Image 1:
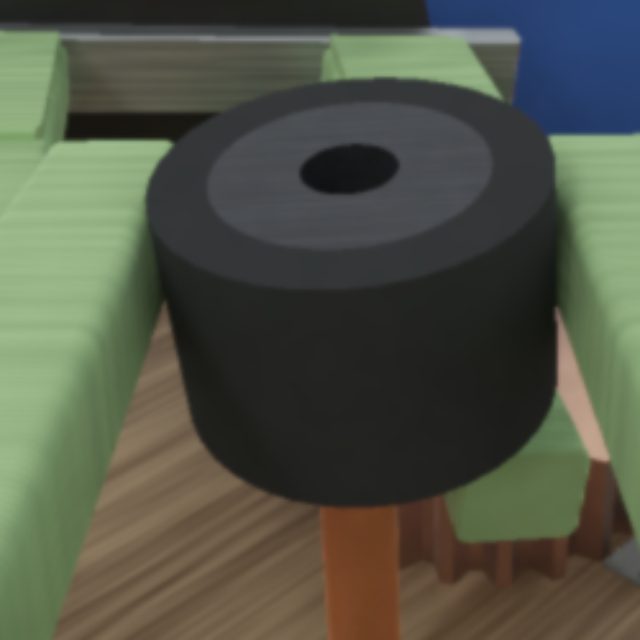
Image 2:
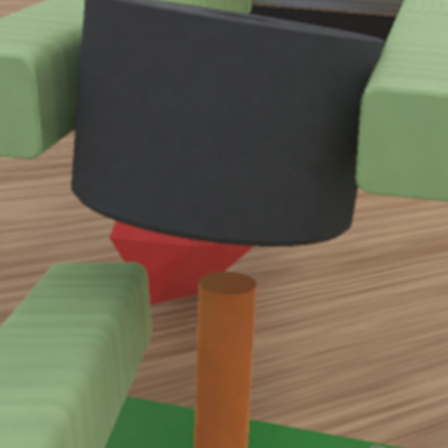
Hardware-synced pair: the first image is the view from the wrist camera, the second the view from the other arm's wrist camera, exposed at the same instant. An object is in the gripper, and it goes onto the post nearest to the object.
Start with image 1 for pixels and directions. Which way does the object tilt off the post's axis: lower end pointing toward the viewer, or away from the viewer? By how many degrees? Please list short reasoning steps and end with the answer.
If it were straight, the object would be seen about 57° from end-on
It's seen about 50° from end-on
Its back end leans 57 - 50 = 7° toward the viewer, so its lower end points away from the viewer
Answer: away, 7 degrees

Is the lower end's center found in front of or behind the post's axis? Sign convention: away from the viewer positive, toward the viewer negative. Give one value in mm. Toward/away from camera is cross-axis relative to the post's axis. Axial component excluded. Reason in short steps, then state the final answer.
Image 1: lower end at (372, 378), post at (357, 480)
Image 2: lower end at (213, 207), post at (227, 282)
Let g be the gap along the axis, d the offset away from image 1's camera, and s the offset to the right in image 1
s ≈ 1.7 mm
In image 1 it looks 8.6 mm out along the axis: 0.79 g + 0.61 d - 0.01 s = 8.6
In image 2 it looks 8.5 mm out along the axis: 0.91 g - 0.4 d + 0.08 s = 8.5
Solving: g = 9.8 mm, d = 1.4 mm
Answer: 1.4

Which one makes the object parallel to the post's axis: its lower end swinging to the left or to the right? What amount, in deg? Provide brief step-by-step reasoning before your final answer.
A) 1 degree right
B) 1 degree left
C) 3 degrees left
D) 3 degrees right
Lower end at (372, 378)
20 mm back along its center line: (350, 181)
If it were straight, that would be at (364, 166)
The difference has a component of 15.0 px to the left
At about 12.59 px/mm, that's 15.0 / 12.59 = 1.2 mm
Its back end leans asin(1.2 / 20) = 3° that way, so its lower end points to the right
Answer: C

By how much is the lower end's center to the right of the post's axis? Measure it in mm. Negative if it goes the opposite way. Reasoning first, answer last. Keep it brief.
Lower end at (372, 378), post at (357, 480)
Gap along the axis ≈ 9.8 mm
Pushed straight on, it lands at (376, 470)
Its miss has a component of 19.3 px to the right
Scale that way ≈ 11.12 px/mm
Offset = 19.3 / 11.12 = 1.7 mm
Answer: 1.7
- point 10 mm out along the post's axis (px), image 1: (353, 386)
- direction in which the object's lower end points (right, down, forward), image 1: [0.09, 0.85, 0.52]
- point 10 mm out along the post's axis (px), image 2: (231, 204)
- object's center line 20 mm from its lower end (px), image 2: (236, 27)
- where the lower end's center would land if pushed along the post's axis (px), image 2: (211, 285)

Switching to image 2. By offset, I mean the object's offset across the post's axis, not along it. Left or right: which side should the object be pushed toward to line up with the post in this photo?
right

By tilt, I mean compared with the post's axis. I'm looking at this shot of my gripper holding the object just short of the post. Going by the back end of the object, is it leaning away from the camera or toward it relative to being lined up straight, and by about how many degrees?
Away from the camera, 6°

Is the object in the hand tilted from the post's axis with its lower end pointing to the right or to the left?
left

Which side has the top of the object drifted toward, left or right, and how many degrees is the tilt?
Right, 5°
